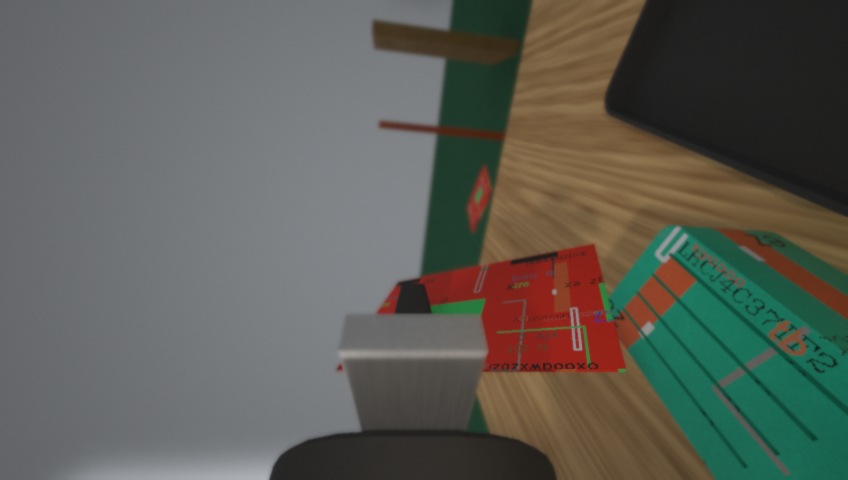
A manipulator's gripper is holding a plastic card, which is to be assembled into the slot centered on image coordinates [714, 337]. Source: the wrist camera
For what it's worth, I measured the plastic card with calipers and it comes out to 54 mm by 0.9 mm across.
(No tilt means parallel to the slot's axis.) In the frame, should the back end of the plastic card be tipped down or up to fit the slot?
up
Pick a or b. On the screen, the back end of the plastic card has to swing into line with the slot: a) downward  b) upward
b
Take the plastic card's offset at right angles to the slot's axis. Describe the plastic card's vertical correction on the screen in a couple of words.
Move it down
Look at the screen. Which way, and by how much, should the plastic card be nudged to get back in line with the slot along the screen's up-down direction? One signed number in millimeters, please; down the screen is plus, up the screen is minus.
+12.4 mm
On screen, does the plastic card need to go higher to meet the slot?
No
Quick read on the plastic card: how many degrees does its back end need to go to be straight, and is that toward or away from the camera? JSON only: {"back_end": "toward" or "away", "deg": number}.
{"back_end": "toward", "deg": 41}
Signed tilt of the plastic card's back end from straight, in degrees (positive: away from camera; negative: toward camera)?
+41°
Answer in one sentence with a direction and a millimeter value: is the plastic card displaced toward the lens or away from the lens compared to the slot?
It is displaced 5.5 mm toward the lens.
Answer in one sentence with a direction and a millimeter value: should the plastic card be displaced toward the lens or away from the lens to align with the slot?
It should be displaced 5.5 mm away from the lens.
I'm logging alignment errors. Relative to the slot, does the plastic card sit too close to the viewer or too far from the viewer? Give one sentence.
It sits too close to the viewer.
